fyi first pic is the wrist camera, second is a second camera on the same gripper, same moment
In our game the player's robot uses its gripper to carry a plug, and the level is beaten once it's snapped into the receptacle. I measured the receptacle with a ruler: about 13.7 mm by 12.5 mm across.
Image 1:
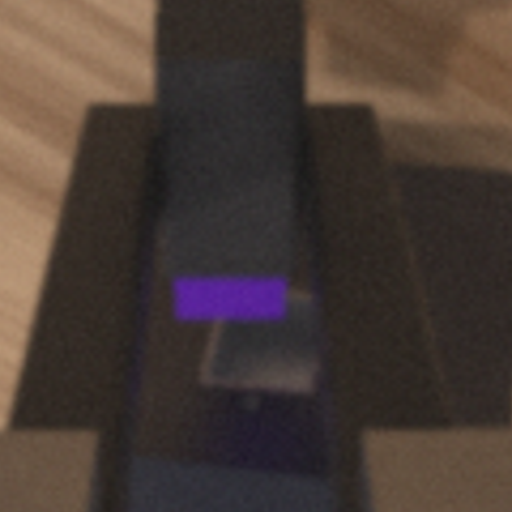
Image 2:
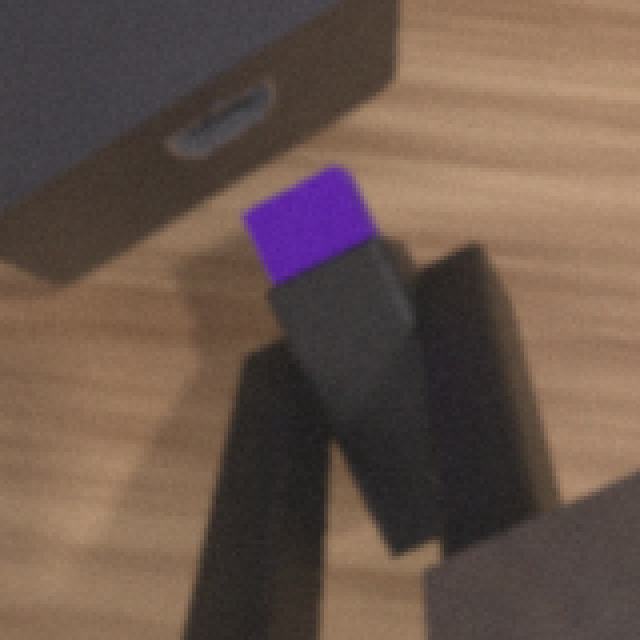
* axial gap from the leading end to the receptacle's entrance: 11.9 mm
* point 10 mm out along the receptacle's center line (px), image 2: [268, 194]
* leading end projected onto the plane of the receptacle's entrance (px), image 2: [249, 109]
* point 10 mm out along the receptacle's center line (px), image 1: [259, 288]
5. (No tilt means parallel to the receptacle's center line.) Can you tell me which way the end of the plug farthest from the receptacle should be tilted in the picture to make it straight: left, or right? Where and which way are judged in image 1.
Left
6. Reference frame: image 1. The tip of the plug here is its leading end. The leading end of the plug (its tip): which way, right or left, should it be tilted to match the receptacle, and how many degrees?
Right, 6°
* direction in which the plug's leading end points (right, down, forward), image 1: [0.00, 0.72, 0.69]
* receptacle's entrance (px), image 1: [267, 338]
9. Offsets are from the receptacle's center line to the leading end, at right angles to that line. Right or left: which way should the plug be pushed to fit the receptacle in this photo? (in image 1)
It should be pushed to the right.
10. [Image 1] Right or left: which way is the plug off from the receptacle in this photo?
It's off to the left.
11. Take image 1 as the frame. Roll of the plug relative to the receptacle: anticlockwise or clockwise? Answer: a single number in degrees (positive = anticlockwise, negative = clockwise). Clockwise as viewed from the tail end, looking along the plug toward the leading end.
12
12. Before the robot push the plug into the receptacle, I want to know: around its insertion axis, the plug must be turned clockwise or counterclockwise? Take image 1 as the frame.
Clockwise
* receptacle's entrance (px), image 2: [225, 124]
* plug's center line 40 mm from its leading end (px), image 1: [230, 19]
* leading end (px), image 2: [301, 193]
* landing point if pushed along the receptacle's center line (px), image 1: [241, 335]
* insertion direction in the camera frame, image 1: [0.11, 0.73, 0.67]
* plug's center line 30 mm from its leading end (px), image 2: [413, 426]
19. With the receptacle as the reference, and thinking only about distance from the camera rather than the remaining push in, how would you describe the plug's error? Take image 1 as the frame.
Further from the camera than the target
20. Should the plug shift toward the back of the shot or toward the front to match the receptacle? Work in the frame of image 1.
Toward the front
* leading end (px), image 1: [230, 274]
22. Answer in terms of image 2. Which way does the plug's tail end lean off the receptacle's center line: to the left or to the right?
left
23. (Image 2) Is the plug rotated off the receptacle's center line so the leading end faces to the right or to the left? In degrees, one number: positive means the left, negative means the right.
-6
